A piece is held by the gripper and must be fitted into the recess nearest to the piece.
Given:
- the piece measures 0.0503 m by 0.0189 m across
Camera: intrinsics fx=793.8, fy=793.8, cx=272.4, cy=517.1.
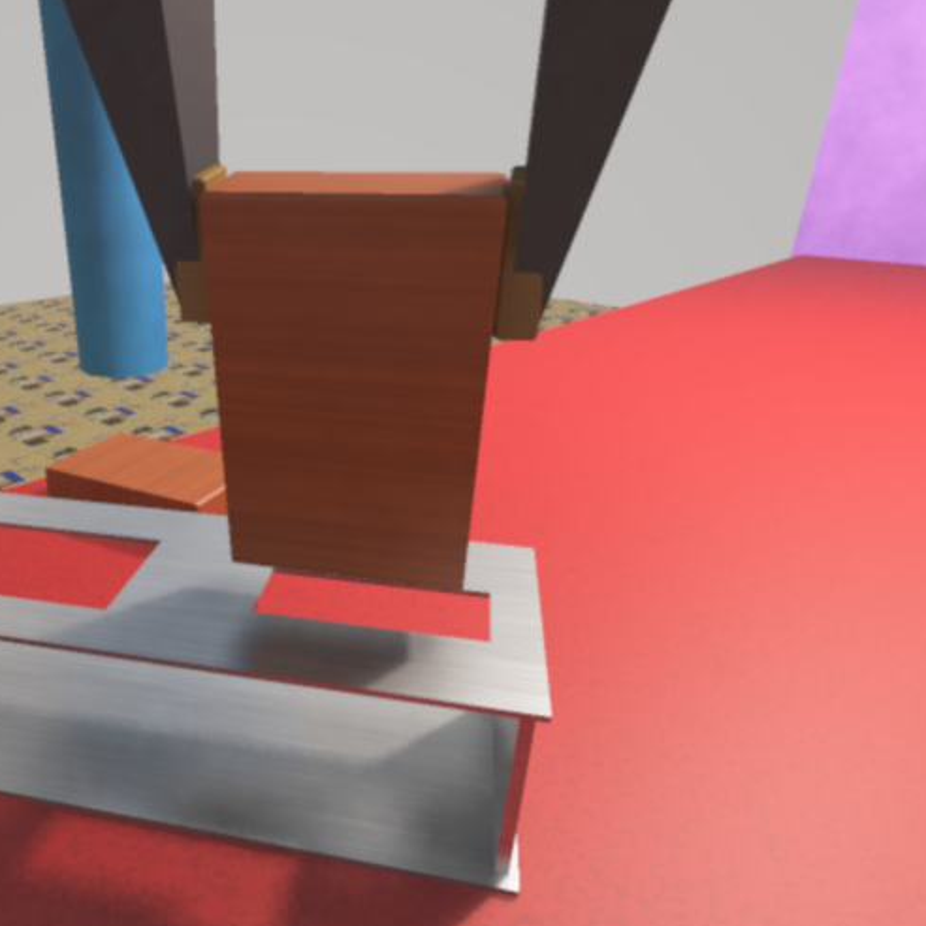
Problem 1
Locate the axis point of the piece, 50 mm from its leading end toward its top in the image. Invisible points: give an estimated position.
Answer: (354,341)
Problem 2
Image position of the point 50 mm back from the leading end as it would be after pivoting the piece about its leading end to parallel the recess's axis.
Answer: (361,330)
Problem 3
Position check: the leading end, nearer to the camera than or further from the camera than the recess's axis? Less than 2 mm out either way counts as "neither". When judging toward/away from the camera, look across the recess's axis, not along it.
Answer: neither
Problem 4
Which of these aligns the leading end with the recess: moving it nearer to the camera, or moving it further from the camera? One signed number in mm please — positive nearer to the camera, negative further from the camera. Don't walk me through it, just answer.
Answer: 1
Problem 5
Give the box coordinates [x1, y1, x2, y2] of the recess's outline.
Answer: [251, 567, 490, 642]
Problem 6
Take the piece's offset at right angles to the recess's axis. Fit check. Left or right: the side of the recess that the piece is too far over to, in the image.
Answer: Left
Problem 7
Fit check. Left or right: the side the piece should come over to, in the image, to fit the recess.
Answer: Right
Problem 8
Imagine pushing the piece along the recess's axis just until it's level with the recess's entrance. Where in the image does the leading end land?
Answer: (349,598)
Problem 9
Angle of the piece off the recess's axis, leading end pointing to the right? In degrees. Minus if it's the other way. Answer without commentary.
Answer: 1.2
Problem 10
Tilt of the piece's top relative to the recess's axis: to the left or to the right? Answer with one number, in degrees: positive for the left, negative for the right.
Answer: 1.2
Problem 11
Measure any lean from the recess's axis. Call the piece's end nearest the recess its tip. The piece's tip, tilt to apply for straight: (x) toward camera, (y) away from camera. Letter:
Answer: x
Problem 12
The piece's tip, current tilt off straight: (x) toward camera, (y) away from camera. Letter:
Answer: y
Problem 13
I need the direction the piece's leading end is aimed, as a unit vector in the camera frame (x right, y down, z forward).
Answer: [0.04, 0.83, 0.55]
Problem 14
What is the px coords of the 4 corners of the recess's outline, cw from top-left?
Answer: (273,567), (490,592), (490,642), (251,611)
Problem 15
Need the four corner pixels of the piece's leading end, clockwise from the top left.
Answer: (258,521), (463,544), (458,591), (237,563)
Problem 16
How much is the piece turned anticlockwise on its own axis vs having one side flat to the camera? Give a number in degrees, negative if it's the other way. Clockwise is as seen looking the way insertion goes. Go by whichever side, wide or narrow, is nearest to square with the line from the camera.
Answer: -9.8
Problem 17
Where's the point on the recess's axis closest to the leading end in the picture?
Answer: (375,556)
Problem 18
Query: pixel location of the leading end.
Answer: (351,553)
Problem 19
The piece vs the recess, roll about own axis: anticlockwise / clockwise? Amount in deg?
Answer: clockwise, 1.4°
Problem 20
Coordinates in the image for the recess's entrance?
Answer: (372,601)
